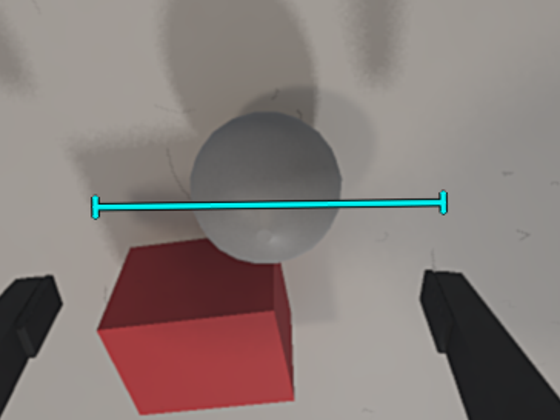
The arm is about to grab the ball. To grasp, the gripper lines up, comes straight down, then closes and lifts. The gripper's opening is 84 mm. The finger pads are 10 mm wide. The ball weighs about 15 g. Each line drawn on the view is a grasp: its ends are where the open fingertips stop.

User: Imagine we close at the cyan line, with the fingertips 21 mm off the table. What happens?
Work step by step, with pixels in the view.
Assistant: Open fingertips: [95, 207] and [443, 202]
Way in: clear.
The fingers overlap it by 15 mm from their tips.
Width at the pads: 34 mm
Once gripped, the pads press on it about 10° from head-on.
Weight: about 15 g
Center of mass: [266, 186], 3 mm horizontally from the middle of where it's gripped
The pads can hold that.
Answer: It's held firmly, and lifts cleanly.
